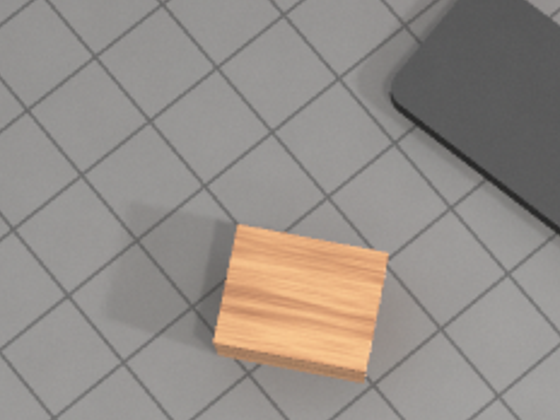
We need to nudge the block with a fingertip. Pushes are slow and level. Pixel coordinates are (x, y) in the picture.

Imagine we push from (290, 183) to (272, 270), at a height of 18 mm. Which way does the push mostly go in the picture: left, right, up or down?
down

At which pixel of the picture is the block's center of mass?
(301, 305)

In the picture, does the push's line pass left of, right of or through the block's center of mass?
Left of it

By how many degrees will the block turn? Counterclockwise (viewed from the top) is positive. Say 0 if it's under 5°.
19
